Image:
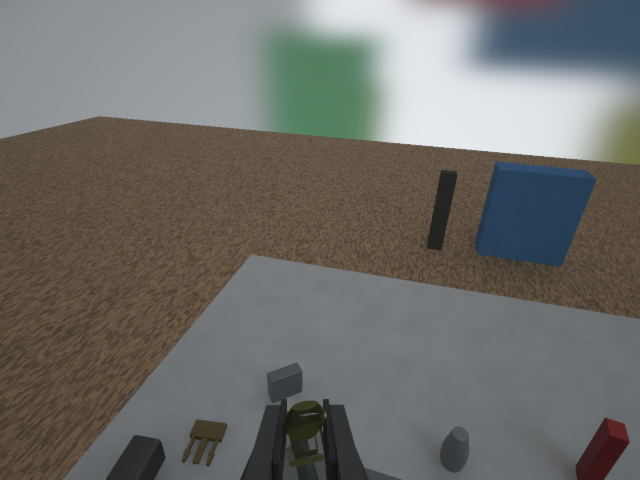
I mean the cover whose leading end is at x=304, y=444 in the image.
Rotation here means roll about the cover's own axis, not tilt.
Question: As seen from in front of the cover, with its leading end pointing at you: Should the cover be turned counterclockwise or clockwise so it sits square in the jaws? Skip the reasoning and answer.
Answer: Counterclockwise
